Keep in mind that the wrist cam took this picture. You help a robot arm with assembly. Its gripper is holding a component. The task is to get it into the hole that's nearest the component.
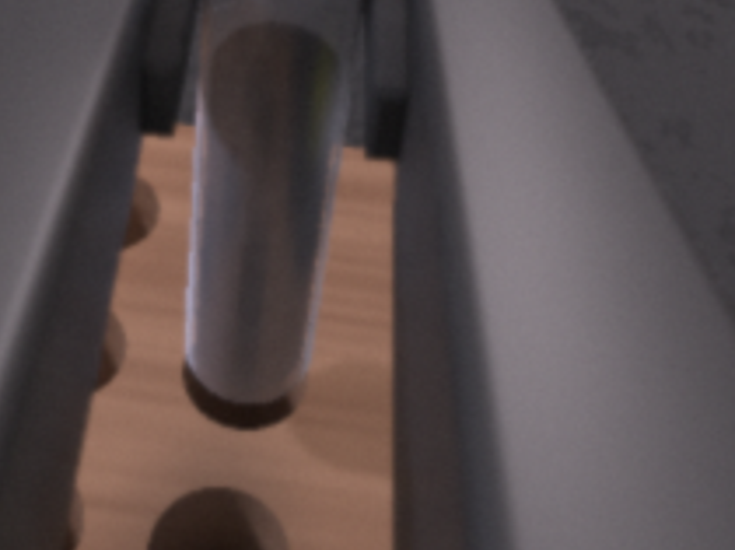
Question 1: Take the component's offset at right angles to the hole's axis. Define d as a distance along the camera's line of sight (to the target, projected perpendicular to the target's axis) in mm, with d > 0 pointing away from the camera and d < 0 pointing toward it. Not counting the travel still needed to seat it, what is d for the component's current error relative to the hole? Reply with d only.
-3

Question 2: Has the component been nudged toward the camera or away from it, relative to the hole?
Toward it

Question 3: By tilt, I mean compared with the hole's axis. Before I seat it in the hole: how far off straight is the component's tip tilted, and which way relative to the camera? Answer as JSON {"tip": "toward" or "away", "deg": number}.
{"tip": "away", "deg": 5}

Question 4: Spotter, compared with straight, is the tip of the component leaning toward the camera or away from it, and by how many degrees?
Away from the camera, 5°

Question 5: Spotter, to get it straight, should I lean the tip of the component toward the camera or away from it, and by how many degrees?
Toward the camera, 5°
